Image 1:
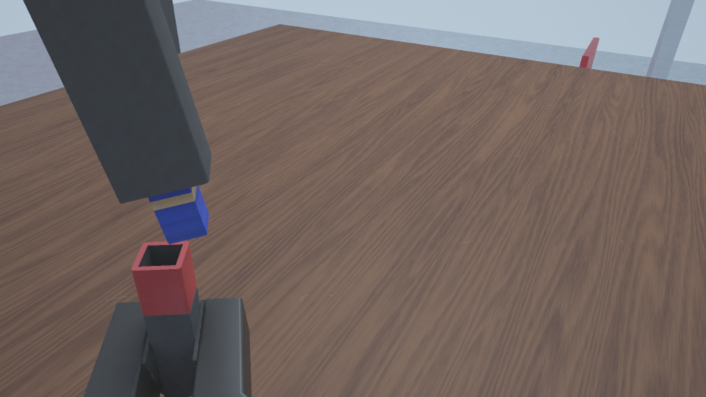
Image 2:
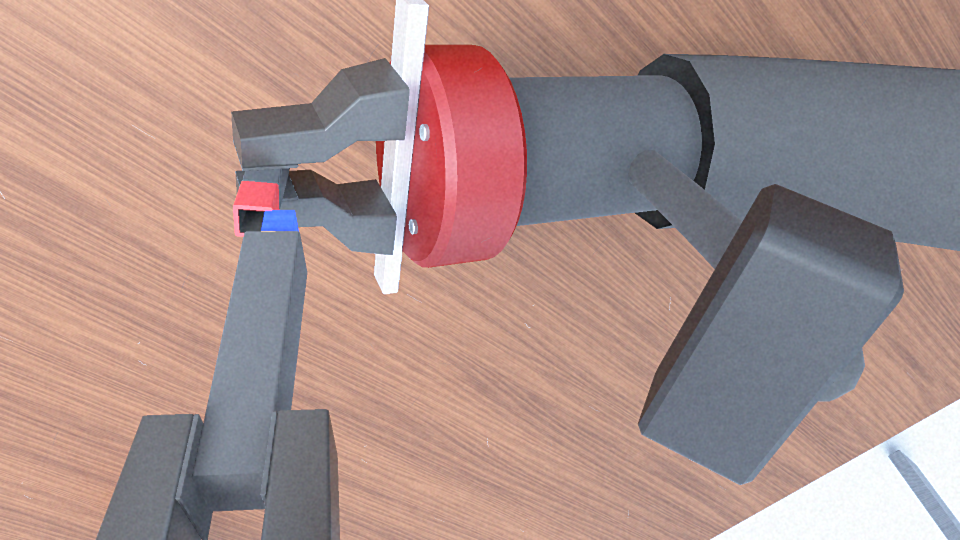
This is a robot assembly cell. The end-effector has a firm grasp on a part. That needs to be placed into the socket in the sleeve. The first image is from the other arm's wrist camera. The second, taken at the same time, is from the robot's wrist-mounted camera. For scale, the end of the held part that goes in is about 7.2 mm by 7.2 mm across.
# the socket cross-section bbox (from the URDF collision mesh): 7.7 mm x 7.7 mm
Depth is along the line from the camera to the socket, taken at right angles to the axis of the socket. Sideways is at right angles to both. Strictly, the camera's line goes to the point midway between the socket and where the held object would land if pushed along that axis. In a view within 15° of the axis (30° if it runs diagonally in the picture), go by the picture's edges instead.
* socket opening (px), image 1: [161, 255]
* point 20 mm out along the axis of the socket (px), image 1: [143, 172]

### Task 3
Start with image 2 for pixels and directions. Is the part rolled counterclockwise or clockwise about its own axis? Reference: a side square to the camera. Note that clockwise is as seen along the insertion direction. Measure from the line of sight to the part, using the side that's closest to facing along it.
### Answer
counterclockwise
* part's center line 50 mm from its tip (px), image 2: [254, 392]
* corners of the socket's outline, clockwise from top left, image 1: [147, 245], [183, 244], [175, 265], [138, 266]

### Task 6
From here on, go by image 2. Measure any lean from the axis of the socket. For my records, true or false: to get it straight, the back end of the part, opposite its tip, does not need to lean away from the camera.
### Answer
True
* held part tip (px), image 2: [282, 220]
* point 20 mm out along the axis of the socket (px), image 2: [240, 266]

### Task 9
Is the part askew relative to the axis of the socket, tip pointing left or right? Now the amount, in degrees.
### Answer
left, 3°

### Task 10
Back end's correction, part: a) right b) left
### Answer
b

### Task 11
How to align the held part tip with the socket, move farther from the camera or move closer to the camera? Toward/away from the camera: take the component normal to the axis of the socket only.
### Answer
farther

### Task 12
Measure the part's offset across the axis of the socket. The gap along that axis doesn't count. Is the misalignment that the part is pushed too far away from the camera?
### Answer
No
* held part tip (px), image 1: [189, 229]
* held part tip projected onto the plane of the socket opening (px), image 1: [198, 280]
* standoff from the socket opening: 12.4 mm
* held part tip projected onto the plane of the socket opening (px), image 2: [288, 194]

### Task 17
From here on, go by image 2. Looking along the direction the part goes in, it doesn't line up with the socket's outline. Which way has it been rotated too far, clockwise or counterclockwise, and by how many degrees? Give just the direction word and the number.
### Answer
counterclockwise 6

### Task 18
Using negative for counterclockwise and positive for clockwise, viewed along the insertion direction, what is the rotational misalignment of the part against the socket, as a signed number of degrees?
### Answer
-6°
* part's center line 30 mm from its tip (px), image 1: [127, 75]
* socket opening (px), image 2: [253, 222]
